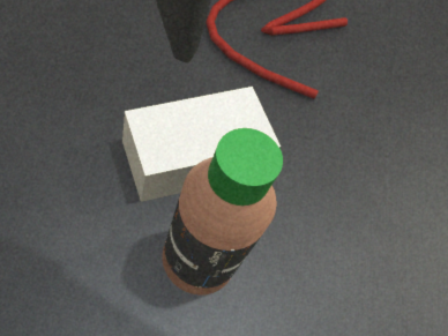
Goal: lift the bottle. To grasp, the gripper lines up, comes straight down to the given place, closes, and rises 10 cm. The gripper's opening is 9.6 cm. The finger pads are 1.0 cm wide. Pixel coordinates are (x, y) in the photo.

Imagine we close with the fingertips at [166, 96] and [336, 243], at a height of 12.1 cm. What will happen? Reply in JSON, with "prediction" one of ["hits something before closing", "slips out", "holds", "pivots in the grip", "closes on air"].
{"prediction": "holds"}
